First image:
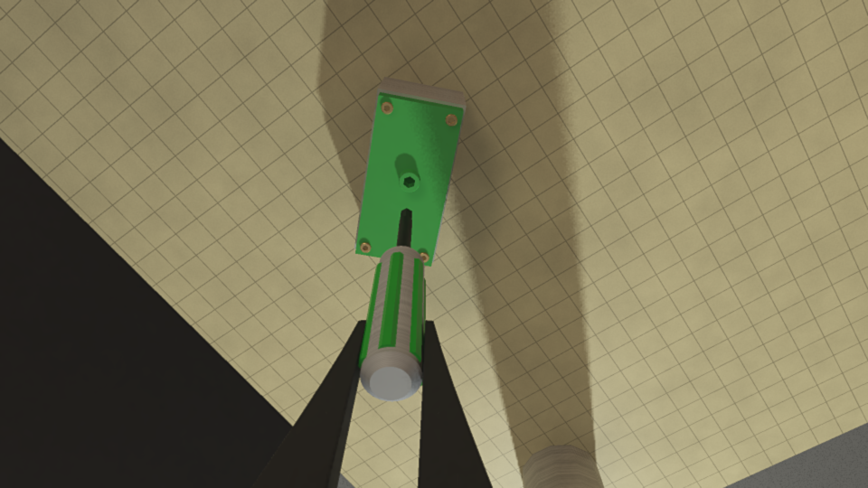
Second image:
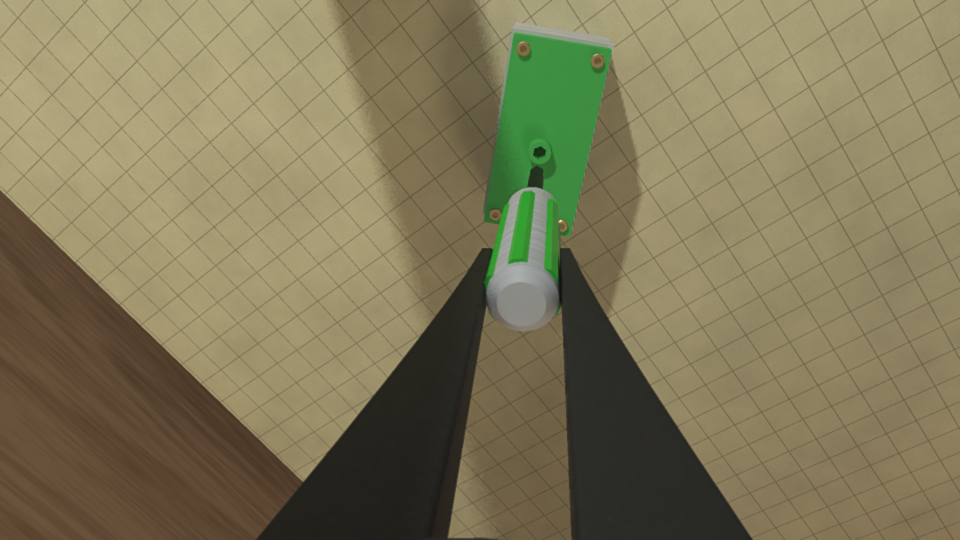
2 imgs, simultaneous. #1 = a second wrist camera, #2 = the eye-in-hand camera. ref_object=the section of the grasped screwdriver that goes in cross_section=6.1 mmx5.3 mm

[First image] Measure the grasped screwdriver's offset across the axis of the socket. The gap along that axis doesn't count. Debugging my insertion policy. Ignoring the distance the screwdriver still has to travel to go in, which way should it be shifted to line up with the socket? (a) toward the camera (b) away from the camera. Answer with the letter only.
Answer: a
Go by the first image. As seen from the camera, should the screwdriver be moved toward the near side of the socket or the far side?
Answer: near
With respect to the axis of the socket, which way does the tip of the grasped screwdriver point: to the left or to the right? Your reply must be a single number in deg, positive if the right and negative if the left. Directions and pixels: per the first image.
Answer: -1
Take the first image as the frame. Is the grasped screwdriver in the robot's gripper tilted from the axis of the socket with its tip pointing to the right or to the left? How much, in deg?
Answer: 1° left
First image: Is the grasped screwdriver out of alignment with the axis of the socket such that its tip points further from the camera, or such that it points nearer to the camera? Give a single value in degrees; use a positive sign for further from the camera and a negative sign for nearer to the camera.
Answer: -1
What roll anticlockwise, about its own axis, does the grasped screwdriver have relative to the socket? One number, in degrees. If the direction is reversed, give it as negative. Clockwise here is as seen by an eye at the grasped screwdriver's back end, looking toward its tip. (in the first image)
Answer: 11
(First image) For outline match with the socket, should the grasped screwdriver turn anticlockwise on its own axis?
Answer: No
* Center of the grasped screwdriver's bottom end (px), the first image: (406, 213)
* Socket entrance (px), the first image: (409, 182)
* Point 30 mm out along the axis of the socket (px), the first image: (406, 201)
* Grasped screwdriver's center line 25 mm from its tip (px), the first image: (404, 235)
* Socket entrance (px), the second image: (539, 153)
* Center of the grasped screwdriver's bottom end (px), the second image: (536, 172)
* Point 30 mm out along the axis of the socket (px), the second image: (538, 170)
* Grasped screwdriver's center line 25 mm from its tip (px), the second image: (534, 189)
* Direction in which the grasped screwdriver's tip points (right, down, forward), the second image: [0.11, -0.39, 0.91]
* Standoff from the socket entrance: 41.4 mm
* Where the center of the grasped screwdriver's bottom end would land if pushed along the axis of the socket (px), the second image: (538, 148)
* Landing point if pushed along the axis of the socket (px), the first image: (410, 186)
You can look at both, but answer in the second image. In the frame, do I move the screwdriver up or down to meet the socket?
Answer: down
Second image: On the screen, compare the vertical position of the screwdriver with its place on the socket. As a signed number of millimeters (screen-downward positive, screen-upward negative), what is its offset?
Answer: -2.2 mm
